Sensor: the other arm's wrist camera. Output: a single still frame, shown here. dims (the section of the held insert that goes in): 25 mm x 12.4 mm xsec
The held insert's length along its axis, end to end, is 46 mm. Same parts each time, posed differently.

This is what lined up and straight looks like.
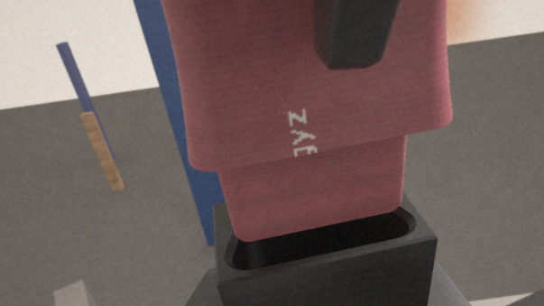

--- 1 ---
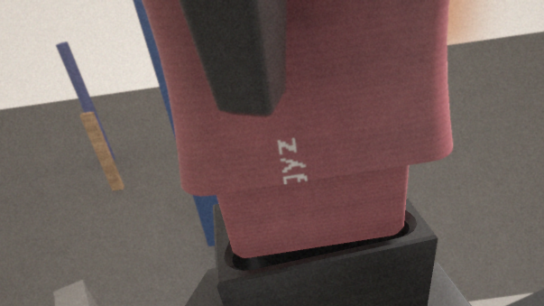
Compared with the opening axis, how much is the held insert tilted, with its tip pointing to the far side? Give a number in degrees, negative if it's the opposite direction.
0
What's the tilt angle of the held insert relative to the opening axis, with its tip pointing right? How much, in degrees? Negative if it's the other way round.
0
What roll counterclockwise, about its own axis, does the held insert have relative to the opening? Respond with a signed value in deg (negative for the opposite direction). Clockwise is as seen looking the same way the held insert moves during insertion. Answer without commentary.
-5
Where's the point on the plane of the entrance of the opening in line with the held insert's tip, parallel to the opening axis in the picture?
(314, 227)
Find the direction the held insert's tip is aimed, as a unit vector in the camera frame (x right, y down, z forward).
[0.11, 0.77, 0.63]

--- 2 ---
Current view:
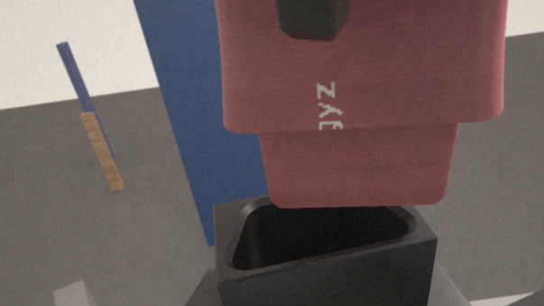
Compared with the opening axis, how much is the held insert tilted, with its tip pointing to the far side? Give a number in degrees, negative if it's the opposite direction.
2
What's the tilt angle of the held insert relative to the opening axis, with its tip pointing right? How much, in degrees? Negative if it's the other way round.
0
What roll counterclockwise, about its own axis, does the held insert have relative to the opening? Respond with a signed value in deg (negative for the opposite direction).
-17
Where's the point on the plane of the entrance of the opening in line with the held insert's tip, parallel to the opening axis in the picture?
(355, 209)
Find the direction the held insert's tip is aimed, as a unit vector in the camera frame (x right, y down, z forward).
[0.10, 0.75, 0.65]

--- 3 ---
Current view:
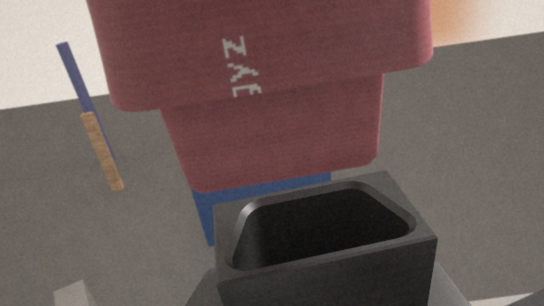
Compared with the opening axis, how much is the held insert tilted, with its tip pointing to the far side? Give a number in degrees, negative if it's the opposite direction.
8
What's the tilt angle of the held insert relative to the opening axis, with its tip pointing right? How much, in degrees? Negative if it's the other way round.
-1
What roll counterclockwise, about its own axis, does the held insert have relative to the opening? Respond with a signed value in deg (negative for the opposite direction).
-3
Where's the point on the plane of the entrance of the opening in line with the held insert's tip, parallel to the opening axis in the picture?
(290, 223)
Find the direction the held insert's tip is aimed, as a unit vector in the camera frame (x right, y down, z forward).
[0.09, 0.68, 0.73]

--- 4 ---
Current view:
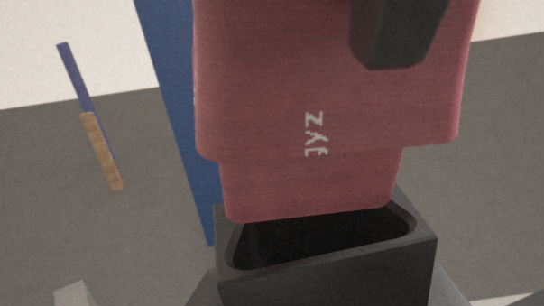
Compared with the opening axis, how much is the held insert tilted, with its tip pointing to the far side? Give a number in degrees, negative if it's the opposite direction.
6
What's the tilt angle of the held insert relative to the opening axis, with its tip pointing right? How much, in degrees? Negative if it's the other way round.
-8
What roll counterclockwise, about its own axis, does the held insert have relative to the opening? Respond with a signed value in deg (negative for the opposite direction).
0
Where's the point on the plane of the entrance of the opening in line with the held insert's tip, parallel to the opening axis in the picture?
(306, 212)
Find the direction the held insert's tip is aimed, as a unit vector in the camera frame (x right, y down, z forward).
[-0.03, 0.71, 0.71]
